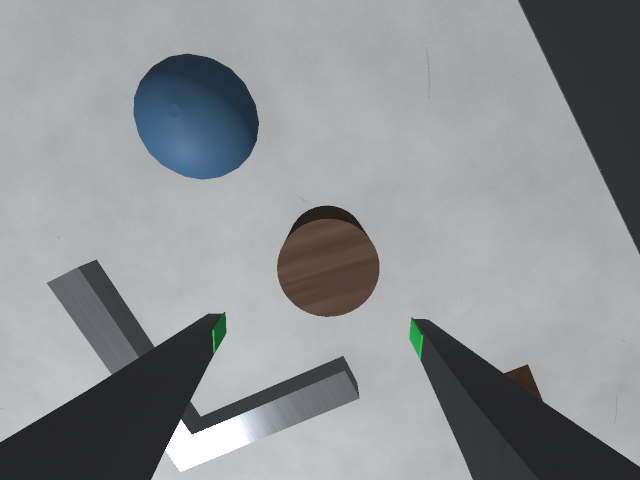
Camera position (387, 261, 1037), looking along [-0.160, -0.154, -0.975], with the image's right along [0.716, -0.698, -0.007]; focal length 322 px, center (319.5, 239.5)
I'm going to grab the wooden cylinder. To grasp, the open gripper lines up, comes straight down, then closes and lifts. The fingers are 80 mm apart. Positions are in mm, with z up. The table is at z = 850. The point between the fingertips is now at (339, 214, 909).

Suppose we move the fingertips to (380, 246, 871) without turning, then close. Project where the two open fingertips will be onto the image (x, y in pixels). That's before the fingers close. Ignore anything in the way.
(253, 195) and (409, 200)

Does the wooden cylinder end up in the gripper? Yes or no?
No

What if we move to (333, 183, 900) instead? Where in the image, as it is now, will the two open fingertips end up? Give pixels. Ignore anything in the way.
(270, 364) and (438, 369)

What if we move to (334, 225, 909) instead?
(200, 312) and (386, 317)

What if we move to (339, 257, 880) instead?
(178, 237) and (337, 242)

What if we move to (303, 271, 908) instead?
(70, 287) and (258, 292)
